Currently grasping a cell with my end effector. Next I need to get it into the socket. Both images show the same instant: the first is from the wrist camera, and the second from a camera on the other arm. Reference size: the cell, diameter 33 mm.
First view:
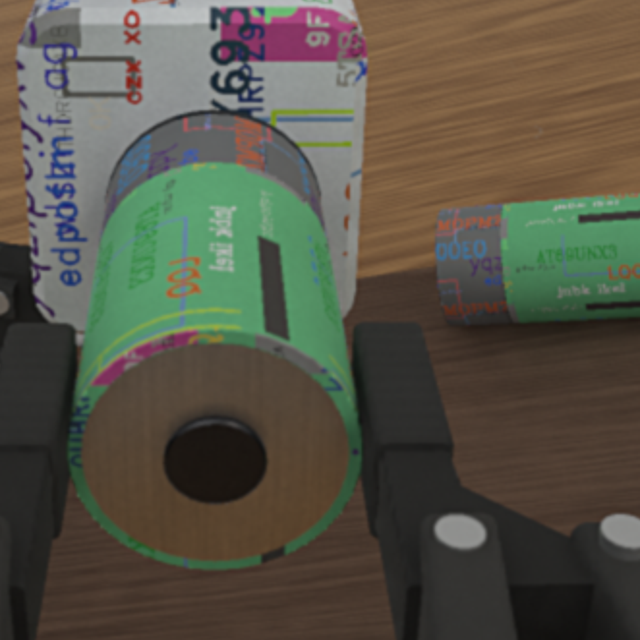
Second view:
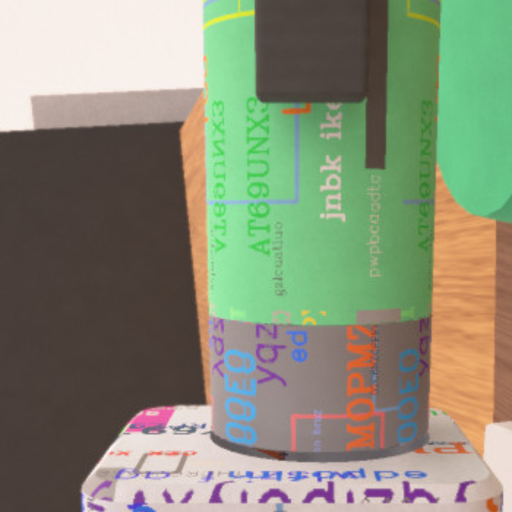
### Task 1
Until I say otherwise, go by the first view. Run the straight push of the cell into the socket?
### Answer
Yes. It's lined up and straight, so slide it straight in.
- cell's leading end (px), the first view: (213,213)
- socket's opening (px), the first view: (213,210)
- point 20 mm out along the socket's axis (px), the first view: (213,273)
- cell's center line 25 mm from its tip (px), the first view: (213,294)
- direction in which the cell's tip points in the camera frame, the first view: [0.00, -0.44, 0.90]
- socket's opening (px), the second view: (319,434)
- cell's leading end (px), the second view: (319,427)
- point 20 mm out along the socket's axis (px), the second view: (320,303)
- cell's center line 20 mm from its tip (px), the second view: (320,296)
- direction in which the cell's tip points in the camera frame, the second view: [0.00, 0.98, 0.22]
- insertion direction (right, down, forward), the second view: [0.00, 0.97, 0.22]
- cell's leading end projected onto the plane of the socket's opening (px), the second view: (319,434)
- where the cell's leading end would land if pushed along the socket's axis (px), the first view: (213,210)
